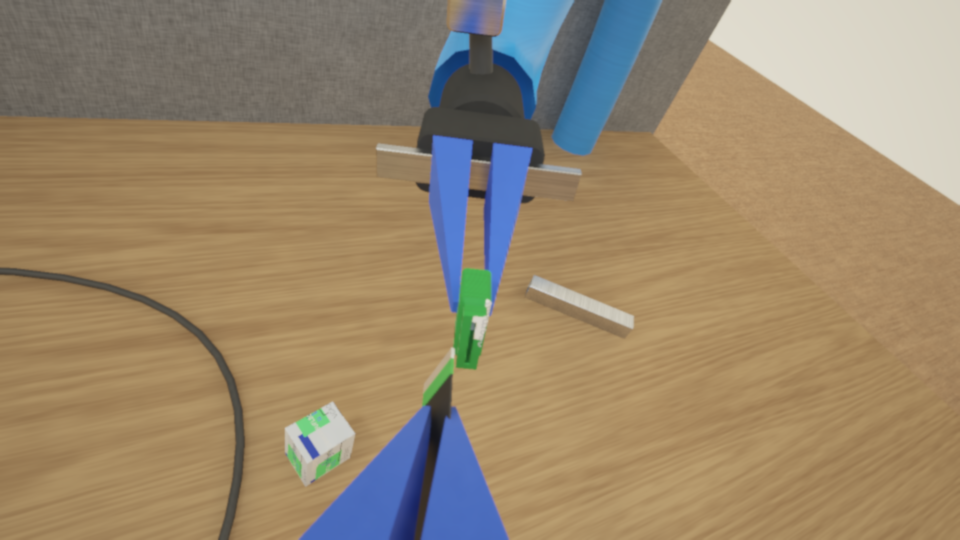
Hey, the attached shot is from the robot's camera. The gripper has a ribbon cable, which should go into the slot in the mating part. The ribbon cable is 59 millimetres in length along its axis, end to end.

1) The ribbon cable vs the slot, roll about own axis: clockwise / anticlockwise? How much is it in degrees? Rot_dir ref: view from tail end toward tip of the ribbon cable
21° clockwise
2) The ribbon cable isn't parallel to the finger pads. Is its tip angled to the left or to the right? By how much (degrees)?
1° left
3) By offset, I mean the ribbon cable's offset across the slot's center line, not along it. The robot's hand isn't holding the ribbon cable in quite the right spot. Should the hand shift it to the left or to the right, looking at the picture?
It should shift it to the right.
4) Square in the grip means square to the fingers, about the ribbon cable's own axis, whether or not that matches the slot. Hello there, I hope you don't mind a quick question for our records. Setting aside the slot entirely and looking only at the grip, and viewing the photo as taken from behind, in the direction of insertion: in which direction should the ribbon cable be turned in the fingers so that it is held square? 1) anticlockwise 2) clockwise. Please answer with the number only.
1
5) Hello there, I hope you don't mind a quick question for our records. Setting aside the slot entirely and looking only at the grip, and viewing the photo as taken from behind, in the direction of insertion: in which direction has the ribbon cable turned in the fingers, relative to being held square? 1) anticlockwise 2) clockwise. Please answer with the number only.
2
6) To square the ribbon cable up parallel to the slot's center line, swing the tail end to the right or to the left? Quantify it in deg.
2° left
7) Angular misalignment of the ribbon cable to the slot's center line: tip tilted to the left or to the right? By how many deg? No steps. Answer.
2° left
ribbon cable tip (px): [438, 366]
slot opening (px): [470, 344]
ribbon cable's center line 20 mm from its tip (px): [435, 420]
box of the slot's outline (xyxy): [464, 322, 476, 363]
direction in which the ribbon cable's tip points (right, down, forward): [-0.01, -0.64, 0.77]
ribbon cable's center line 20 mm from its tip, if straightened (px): [432, 421]
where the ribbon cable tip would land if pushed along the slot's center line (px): [441, 342]
